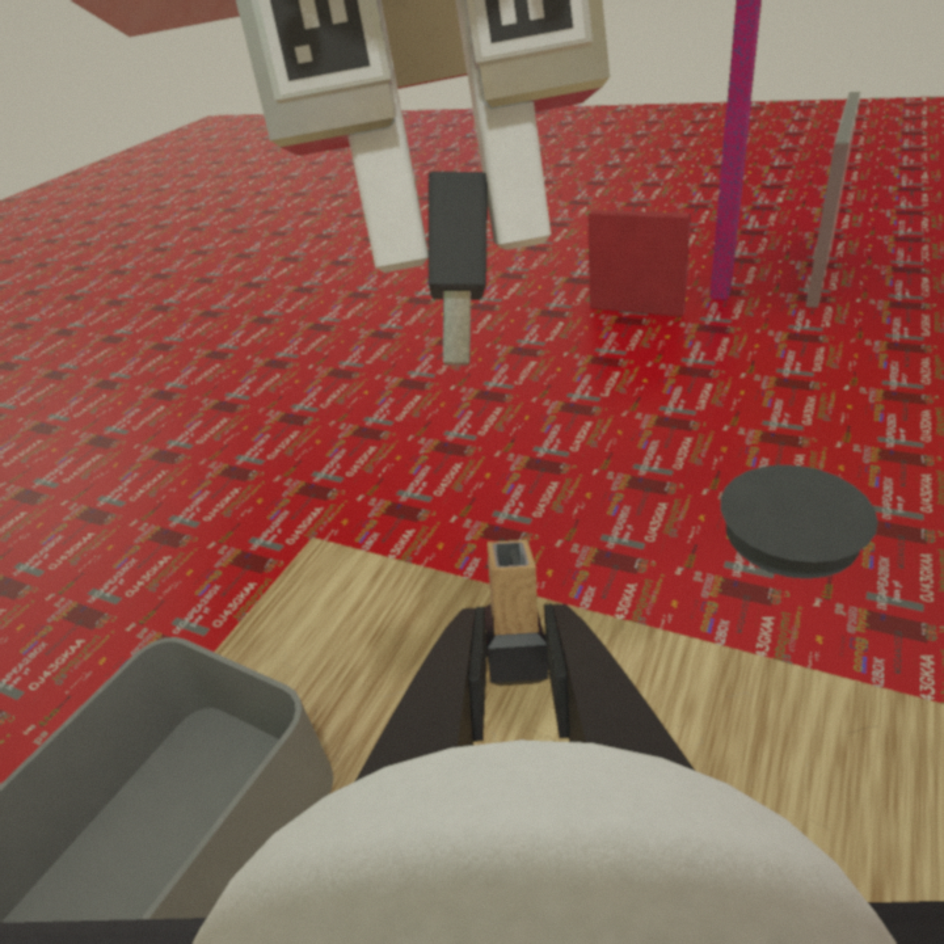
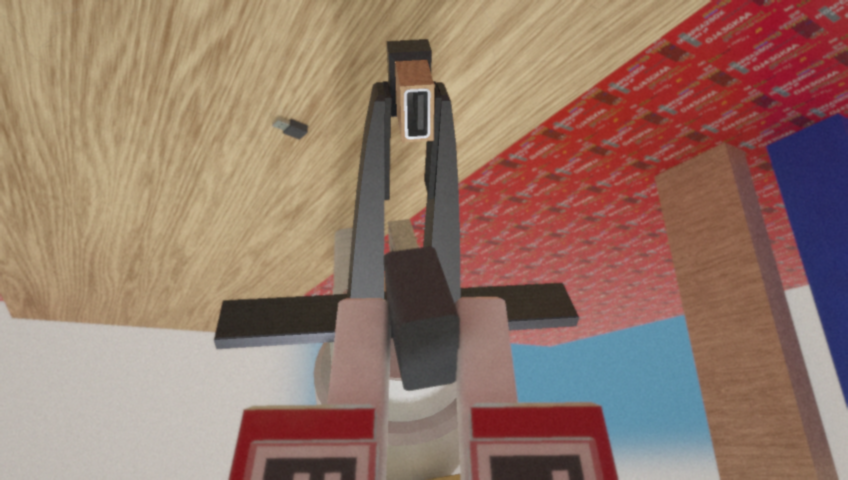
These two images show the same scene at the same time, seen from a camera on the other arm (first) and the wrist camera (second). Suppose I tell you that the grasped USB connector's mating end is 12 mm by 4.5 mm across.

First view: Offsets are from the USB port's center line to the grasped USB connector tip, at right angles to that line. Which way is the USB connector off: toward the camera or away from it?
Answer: Toward the camera, 7 mm.
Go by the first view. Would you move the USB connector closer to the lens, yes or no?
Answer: No
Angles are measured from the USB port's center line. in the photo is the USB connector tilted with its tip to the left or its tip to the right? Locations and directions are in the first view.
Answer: left
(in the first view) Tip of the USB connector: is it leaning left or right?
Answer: Left.
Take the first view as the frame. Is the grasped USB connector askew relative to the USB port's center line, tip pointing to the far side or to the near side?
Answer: near side
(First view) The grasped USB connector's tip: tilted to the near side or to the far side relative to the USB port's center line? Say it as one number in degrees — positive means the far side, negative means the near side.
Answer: -7
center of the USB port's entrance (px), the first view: (510, 554)
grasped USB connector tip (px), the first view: (456, 364)
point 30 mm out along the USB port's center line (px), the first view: (502, 401)
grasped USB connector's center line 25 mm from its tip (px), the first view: (457, 216)
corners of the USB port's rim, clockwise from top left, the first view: (494, 544), (520, 542), (526, 565), (498, 566)
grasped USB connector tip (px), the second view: (399, 243)
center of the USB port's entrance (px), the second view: (417, 114)
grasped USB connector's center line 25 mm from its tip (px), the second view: (424, 332)
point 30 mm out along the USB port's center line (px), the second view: (434, 190)
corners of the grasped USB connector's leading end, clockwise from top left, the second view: (387, 220), (409, 217), (411, 264), (390, 267)
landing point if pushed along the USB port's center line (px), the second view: (385, 139)
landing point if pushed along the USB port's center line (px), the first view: (469, 569)
